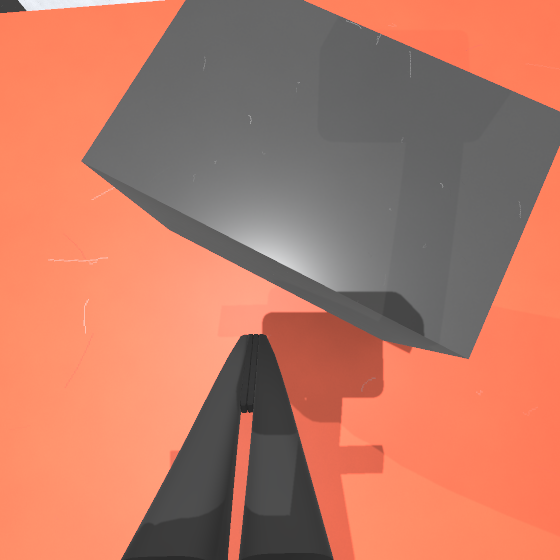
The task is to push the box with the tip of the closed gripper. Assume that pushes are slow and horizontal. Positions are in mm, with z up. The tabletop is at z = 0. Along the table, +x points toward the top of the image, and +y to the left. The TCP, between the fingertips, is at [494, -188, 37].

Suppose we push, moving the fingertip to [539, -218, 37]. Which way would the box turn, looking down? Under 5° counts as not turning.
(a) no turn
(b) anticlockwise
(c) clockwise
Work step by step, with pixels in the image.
The push goes from [253, 337] to [320, 236].
In the image, it goes mostly up.
The center of mass is at [314, 189].
The push's line passes right of the center of mass.
Pushing up, right of the center of mass, turns it counterclockwise.
Answer: b

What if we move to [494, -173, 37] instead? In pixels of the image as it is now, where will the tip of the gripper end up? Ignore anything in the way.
[219, 337]

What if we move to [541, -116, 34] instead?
[103, 236]

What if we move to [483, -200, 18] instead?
[282, 356]

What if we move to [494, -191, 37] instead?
[262, 337]
